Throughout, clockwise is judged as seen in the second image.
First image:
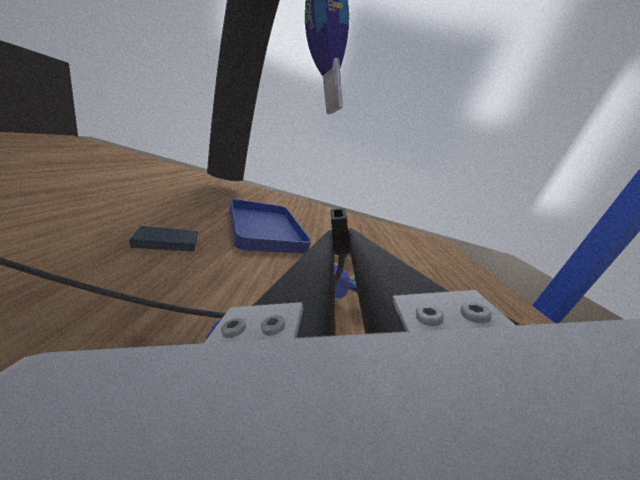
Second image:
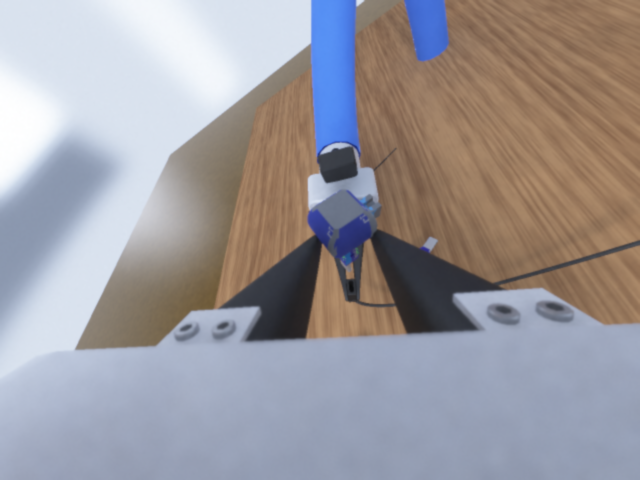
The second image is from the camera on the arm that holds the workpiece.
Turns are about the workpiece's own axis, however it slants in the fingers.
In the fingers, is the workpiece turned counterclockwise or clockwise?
Counterclockwise
